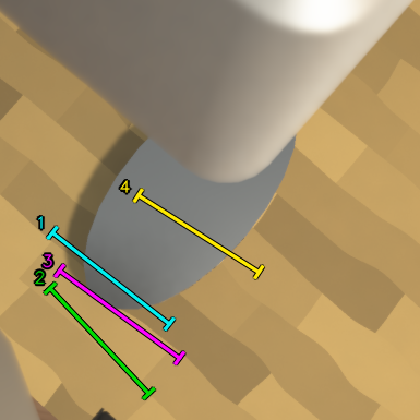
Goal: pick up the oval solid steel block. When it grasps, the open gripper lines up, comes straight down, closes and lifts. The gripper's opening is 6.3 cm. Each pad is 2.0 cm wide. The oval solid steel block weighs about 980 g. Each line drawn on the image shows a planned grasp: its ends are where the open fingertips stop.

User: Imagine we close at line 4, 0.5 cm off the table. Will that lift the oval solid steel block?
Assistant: No.
